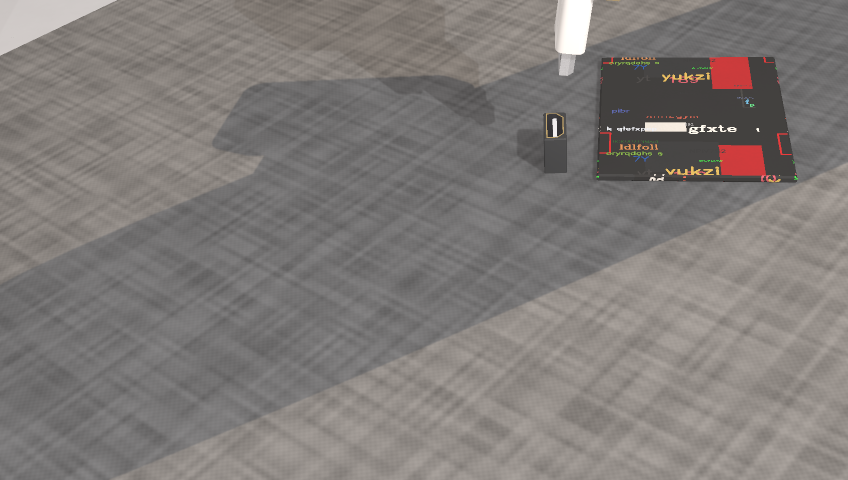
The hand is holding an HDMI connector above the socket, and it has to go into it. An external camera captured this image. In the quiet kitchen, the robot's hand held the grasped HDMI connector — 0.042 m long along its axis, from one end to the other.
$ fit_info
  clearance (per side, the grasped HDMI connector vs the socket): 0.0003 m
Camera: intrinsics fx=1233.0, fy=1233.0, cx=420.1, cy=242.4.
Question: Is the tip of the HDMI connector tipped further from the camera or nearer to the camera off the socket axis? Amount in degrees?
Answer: 4.3 degrees further

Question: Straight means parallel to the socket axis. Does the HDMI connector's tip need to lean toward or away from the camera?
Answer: It needs to lean toward the camera.

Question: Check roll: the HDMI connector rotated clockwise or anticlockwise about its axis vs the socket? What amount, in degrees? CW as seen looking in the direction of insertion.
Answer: 0.0 degrees

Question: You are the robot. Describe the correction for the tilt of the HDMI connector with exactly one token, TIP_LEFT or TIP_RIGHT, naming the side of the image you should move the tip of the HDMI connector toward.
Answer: TIP_RIGHT

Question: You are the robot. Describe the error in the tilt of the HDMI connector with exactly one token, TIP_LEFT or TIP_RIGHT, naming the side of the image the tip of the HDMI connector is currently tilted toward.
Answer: TIP_LEFT

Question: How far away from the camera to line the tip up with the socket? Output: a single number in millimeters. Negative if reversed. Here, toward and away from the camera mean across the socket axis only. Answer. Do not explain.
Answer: 2.7

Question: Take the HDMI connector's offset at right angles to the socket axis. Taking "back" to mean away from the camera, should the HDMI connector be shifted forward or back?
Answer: back

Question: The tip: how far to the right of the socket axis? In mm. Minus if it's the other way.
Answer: 3.7
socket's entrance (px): [554, 125]
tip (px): [565, 64]
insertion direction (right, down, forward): [0.08, 0.80, 0.59]
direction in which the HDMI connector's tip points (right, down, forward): [-0.05, 0.75, 0.66]
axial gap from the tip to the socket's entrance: 24.0 mm
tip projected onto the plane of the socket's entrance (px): [566, 129]
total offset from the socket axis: 4.6 mm
